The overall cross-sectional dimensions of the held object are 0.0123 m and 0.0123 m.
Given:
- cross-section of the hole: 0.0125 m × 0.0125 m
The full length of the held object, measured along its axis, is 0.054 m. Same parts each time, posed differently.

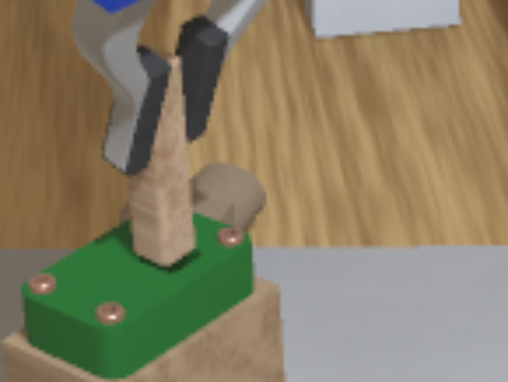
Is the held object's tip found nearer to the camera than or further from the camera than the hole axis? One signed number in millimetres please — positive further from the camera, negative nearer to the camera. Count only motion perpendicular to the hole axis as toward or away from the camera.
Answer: 1
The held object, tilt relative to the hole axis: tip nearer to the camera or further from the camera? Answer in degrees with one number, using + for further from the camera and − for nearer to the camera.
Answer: 4.5
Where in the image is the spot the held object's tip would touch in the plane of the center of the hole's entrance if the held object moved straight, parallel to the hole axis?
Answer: (164,254)

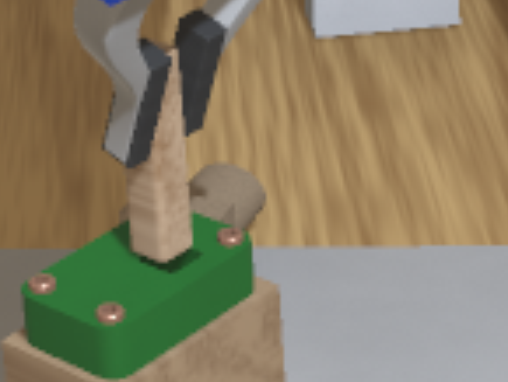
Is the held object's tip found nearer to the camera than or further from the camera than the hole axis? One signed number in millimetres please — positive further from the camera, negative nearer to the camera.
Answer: 2
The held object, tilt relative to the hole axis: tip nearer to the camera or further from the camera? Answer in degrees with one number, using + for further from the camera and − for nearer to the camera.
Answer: 0.0
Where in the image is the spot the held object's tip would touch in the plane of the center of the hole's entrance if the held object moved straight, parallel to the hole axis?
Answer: (162,253)

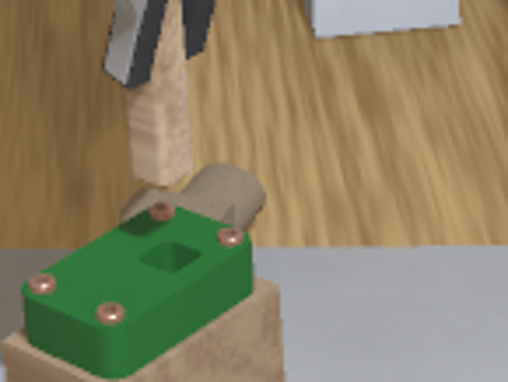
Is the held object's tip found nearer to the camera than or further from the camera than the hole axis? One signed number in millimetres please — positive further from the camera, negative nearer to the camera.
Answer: 0
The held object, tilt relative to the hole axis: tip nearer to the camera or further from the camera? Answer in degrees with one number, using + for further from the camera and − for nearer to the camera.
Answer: 0.0
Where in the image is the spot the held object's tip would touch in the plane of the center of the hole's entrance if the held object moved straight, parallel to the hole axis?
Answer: (169,256)

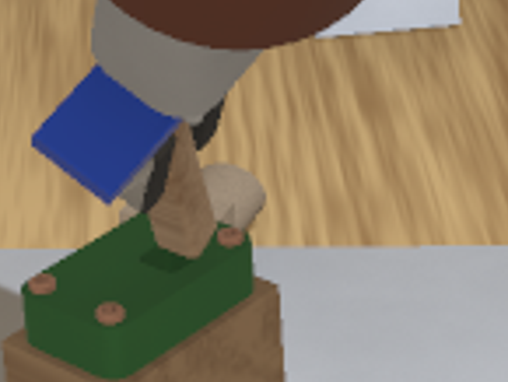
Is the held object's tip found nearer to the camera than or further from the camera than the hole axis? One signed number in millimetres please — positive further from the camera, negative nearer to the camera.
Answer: -5
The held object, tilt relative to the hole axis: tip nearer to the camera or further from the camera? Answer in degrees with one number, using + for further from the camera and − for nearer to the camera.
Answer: 26.2
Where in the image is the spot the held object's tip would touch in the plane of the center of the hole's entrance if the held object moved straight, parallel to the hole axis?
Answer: (189,265)

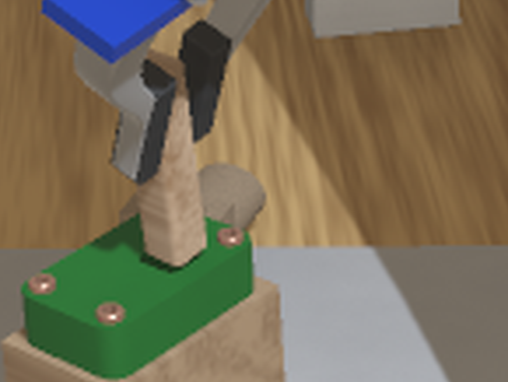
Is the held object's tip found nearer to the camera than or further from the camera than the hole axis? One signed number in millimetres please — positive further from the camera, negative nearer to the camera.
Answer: -2
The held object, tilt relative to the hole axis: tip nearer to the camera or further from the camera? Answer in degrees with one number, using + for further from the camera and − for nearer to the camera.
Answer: 7.7
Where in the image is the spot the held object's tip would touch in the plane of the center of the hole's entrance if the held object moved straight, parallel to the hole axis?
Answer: (177,259)

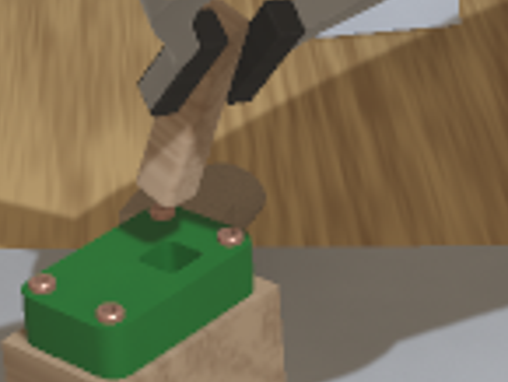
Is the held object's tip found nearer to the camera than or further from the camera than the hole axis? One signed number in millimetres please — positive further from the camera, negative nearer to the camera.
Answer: 1
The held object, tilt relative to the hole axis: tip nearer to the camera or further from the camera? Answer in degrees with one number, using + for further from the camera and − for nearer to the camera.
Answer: 12.6
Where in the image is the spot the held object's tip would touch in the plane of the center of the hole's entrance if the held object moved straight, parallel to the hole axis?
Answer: (170,253)

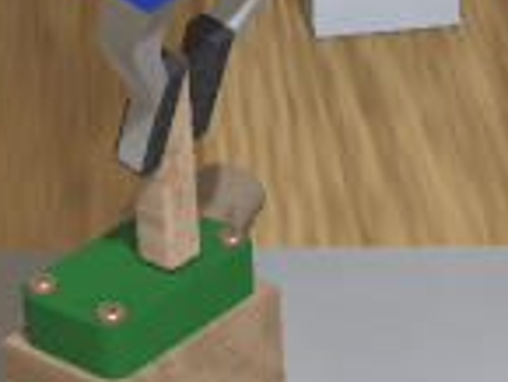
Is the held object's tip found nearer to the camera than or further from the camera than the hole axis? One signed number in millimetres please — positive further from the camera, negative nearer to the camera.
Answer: 0
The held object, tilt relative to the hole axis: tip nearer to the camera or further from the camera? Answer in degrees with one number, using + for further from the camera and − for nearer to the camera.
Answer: -0.6
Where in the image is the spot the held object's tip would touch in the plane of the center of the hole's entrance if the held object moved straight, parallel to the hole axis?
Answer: (169,256)
